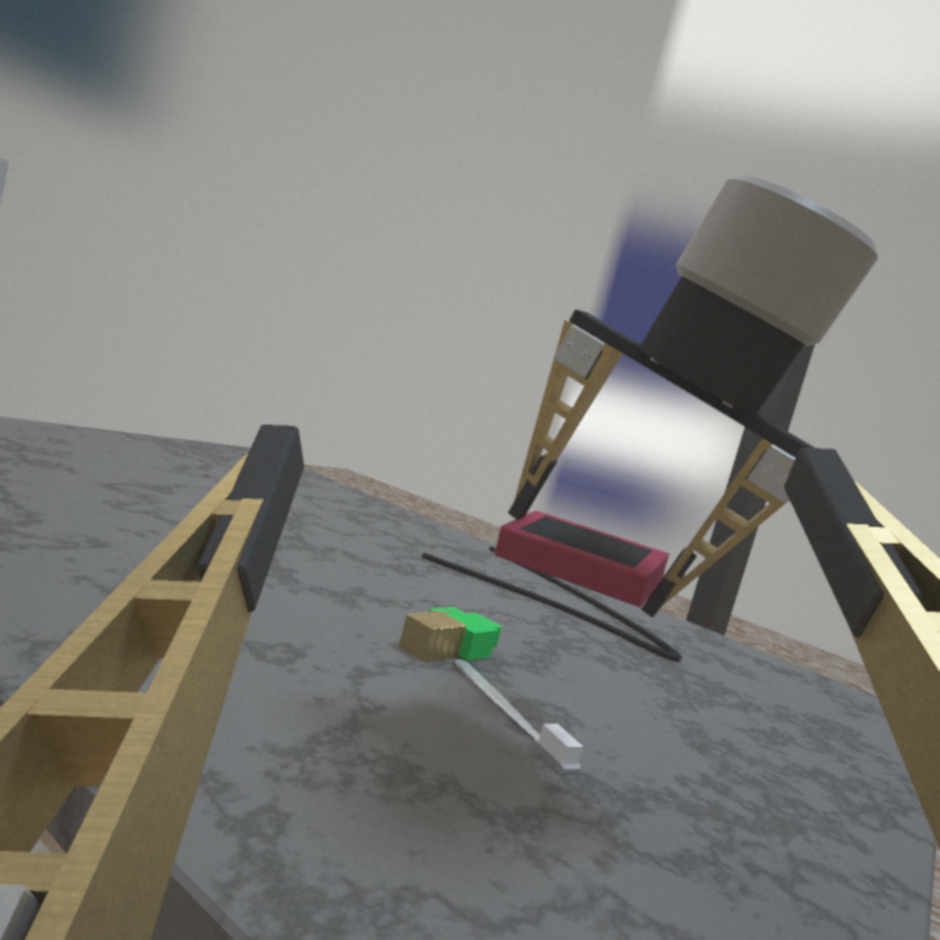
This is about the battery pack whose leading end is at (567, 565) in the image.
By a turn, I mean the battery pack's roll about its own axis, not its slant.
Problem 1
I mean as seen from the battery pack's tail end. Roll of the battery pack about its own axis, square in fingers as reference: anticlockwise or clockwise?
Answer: Clockwise

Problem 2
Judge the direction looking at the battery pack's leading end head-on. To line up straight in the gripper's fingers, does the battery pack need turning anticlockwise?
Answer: No

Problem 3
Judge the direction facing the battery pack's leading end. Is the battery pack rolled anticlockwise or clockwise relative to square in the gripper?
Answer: Anticlockwise

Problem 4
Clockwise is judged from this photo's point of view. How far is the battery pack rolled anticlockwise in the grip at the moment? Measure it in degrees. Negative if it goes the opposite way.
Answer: 18
